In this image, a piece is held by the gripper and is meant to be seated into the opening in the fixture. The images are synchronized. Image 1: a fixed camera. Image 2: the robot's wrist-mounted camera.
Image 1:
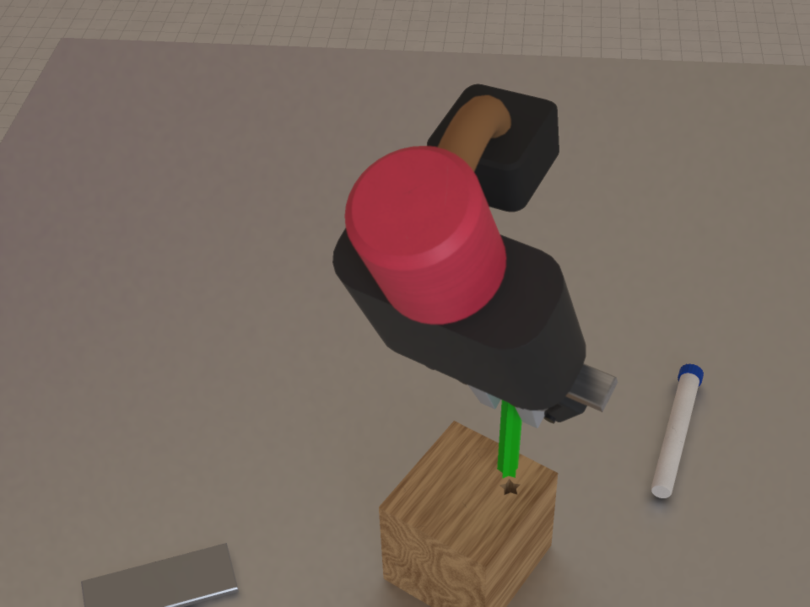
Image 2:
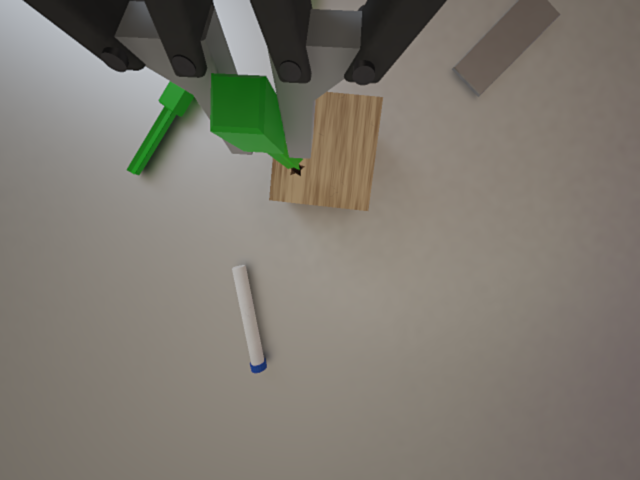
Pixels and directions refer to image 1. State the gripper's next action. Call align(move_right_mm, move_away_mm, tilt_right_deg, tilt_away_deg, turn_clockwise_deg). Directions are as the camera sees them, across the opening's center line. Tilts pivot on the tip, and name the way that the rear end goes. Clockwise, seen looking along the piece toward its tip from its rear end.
align(1.3, 1.1, -1, 0, 2)
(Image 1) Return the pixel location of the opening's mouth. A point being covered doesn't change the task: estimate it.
(510, 487)
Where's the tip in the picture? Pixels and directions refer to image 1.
(507, 471)
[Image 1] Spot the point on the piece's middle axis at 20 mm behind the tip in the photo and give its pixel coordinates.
(510, 442)
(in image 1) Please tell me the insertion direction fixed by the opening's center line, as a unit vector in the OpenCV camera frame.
[0.03, 0.72, 0.69]
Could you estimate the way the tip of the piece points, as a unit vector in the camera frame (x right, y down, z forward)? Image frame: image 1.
[0.01, 0.72, 0.70]
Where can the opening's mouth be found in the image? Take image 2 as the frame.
(296, 168)
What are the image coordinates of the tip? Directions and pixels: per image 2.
(294, 161)
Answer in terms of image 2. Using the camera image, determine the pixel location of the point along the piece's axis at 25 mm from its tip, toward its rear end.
(284, 151)
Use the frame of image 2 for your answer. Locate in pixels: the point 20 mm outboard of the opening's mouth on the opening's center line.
(290, 162)
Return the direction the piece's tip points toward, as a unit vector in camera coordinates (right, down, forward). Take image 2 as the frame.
[0.07, -0.12, 0.99]
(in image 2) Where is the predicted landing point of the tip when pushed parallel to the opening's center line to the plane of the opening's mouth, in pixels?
(297, 165)
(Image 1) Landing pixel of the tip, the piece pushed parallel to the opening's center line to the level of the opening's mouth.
(507, 489)
